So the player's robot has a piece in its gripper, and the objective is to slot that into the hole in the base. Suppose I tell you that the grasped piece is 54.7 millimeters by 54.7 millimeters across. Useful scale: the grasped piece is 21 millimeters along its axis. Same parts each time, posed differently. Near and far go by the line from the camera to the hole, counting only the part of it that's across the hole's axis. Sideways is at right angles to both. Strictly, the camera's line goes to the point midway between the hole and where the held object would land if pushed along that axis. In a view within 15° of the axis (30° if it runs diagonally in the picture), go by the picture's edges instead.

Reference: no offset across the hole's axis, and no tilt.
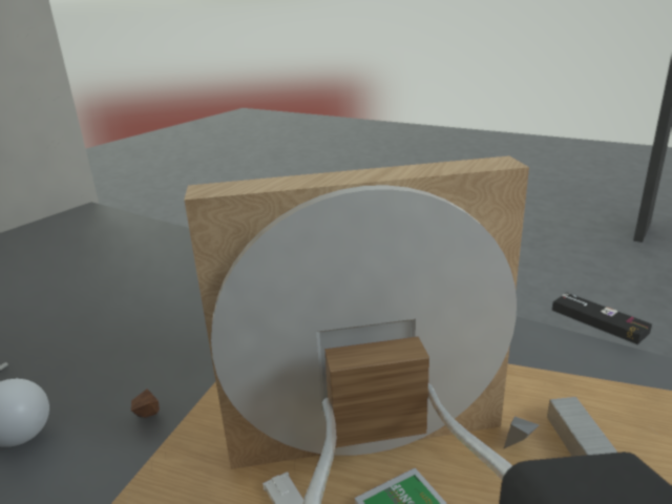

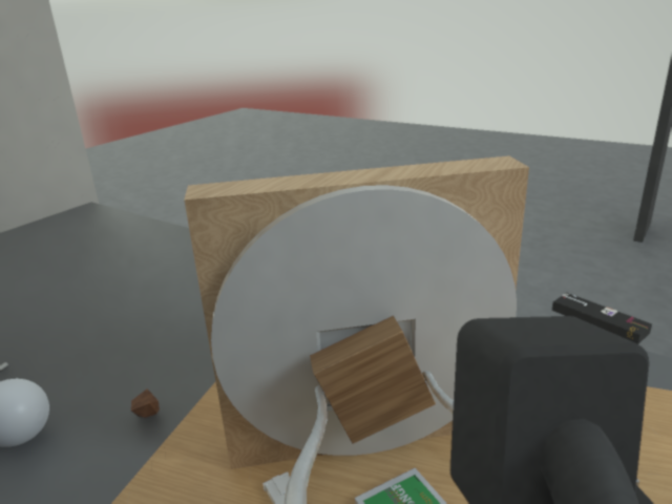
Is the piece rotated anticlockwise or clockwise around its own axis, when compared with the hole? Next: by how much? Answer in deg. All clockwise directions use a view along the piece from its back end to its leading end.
Anticlockwise, 20.7 degrees

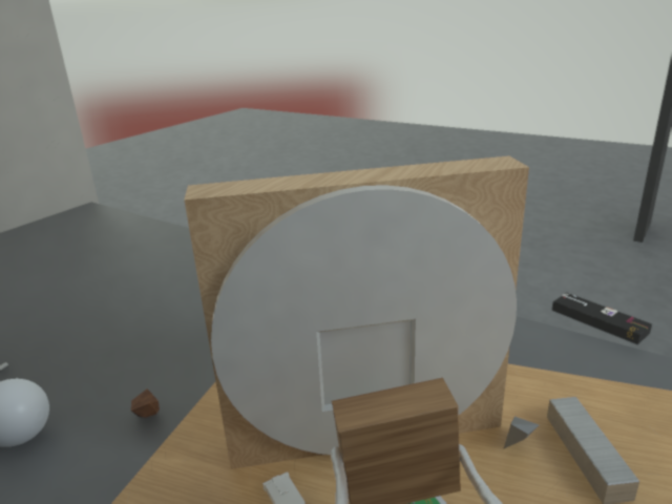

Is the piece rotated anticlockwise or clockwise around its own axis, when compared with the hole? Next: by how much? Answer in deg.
Anticlockwise, 4.5 degrees

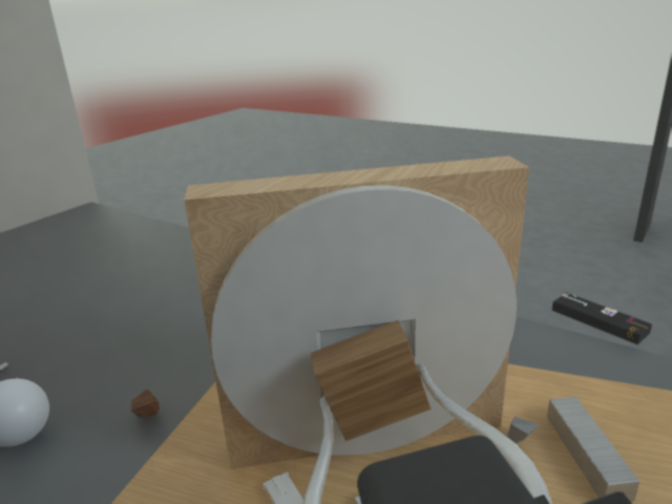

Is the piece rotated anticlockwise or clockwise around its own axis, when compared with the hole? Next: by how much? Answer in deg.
Anticlockwise, 16.5 degrees

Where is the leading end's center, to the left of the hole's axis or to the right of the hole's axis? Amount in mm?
Left, 0.6 mm

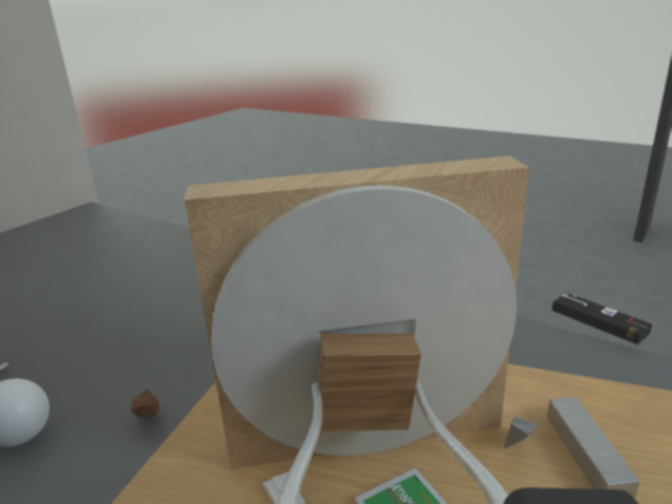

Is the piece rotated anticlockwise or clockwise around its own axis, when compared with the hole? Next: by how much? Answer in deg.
Clockwise, 6.6 degrees

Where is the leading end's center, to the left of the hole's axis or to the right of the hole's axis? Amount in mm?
Left, 3.9 mm

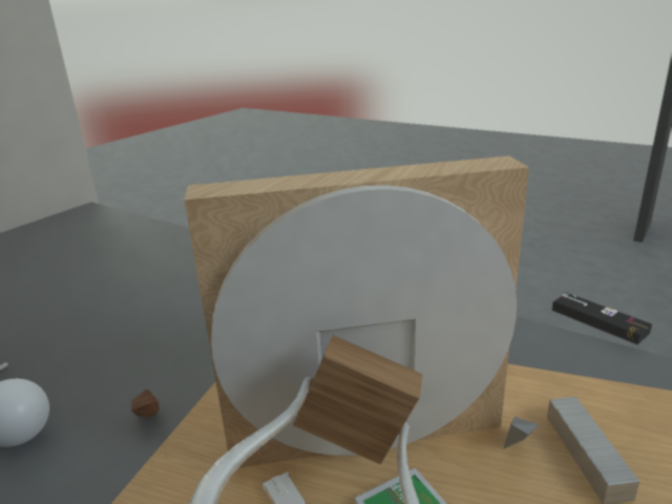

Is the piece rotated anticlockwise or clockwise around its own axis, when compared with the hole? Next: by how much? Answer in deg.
Clockwise, 22.8 degrees

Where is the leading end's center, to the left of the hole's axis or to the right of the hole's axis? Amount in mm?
Left, 8.5 mm

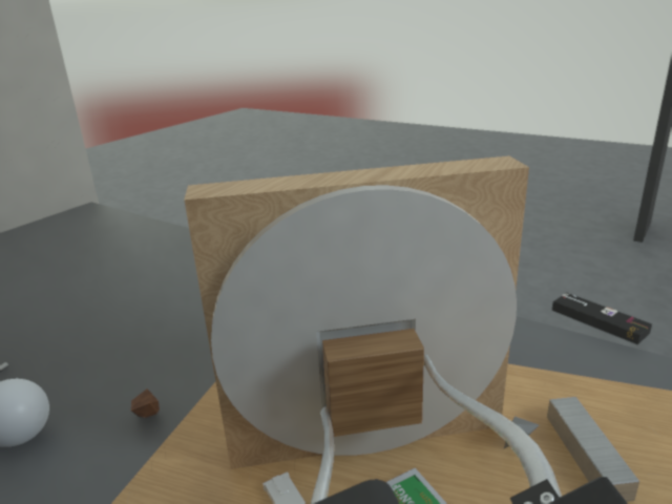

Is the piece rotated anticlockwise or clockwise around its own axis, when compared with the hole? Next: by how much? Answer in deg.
0.0 degrees

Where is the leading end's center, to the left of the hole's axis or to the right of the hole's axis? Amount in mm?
Left, 0.1 mm

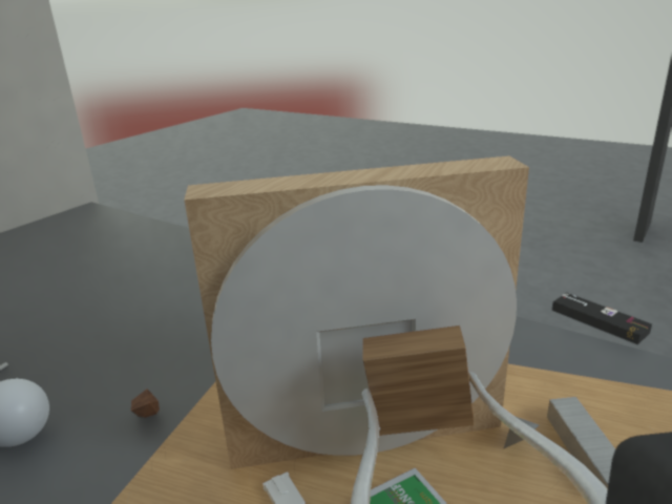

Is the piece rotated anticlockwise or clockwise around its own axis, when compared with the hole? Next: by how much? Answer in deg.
Anticlockwise, 8.5 degrees

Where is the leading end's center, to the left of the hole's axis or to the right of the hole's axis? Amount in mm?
Right, 26.5 mm
